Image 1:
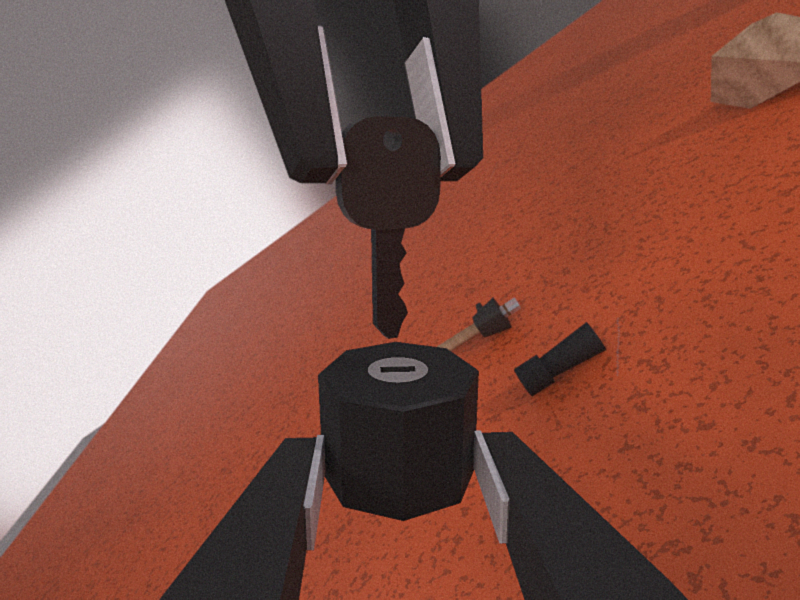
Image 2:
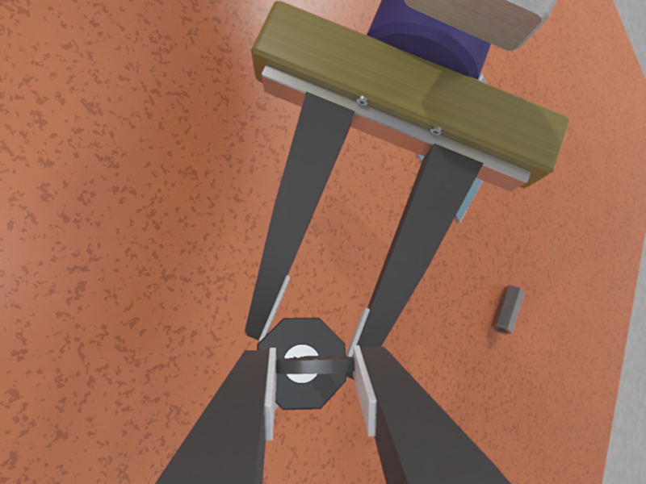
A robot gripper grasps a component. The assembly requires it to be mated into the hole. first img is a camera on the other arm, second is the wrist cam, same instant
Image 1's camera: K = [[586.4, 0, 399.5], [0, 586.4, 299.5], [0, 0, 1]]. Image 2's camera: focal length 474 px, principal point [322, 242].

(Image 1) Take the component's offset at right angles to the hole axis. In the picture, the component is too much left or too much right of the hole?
Too much left
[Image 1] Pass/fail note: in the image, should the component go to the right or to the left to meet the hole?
To the right
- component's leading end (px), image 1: [390, 336]
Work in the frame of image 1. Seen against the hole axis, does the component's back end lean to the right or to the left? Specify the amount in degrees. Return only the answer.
0.1° left
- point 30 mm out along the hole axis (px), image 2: [307, 362]
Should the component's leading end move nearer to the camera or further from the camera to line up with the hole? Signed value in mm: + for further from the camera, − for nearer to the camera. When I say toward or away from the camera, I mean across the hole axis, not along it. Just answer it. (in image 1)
2
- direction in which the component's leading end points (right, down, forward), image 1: [0.00, 0.97, 0.23]
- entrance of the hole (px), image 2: [302, 363]
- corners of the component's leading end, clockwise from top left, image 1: [383, 335], [392, 334], [397, 337], [388, 339]
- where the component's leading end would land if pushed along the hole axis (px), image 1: [390, 373]
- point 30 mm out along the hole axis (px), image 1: [397, 234]
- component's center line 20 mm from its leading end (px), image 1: [389, 242]
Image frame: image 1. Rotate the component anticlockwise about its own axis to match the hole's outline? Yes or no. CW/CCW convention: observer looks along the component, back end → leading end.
no
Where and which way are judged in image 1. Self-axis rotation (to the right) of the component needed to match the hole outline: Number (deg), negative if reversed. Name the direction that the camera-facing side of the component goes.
-23.4
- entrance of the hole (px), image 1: [397, 369]
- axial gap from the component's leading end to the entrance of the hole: 9 mm
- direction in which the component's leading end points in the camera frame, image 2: [-0.07, 0.19, 0.98]
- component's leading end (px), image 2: [309, 358]
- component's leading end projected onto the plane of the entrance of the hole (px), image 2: [308, 359]
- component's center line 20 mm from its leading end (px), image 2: [312, 362]
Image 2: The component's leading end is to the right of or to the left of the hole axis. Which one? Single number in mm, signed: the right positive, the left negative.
2
